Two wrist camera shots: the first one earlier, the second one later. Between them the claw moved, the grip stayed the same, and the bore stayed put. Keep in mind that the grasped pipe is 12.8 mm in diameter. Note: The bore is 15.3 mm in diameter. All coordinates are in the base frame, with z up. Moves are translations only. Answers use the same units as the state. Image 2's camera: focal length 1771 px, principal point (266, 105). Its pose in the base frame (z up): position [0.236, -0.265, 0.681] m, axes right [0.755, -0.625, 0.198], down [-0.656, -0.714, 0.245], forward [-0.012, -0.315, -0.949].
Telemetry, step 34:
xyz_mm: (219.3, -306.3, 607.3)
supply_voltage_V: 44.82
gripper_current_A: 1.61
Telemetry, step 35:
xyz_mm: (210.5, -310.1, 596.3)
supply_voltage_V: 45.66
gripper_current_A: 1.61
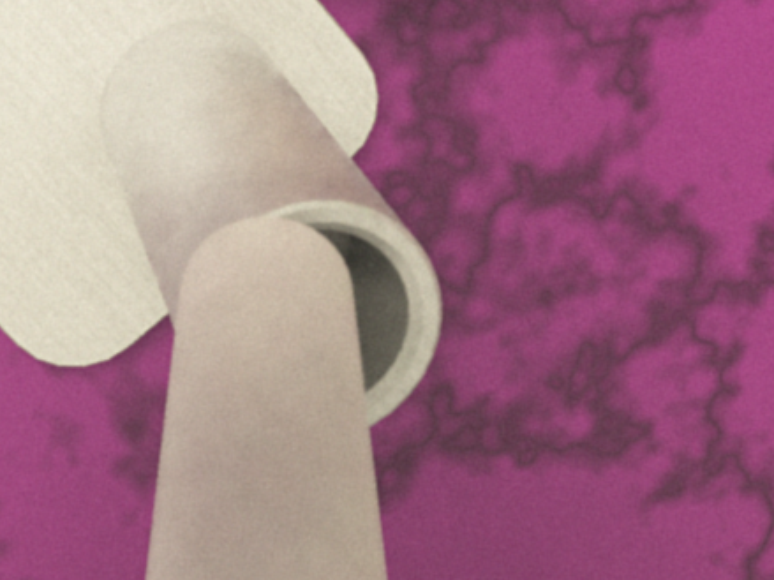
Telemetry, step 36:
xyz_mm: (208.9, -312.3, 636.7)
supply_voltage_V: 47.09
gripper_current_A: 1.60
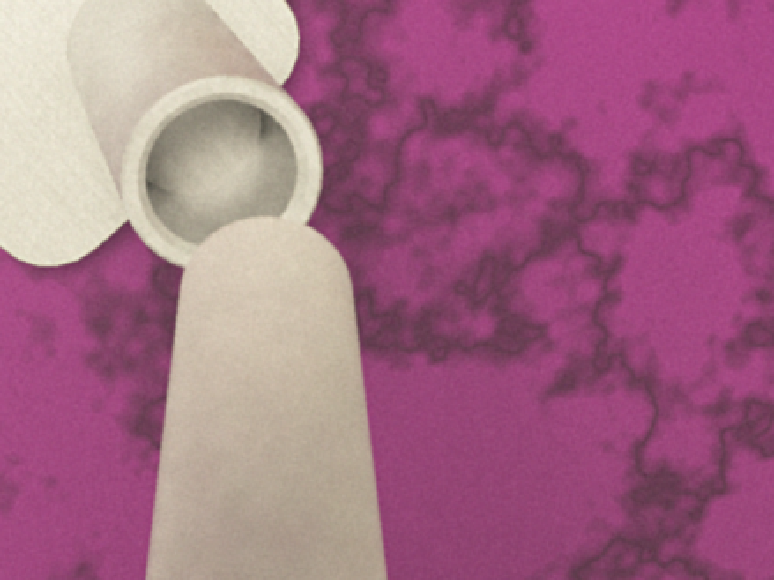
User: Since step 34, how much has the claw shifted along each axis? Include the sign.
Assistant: (-10.4, -6.0, 29.4)
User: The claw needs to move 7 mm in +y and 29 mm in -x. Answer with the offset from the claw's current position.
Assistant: (-29.0, 7.0, 0.0)
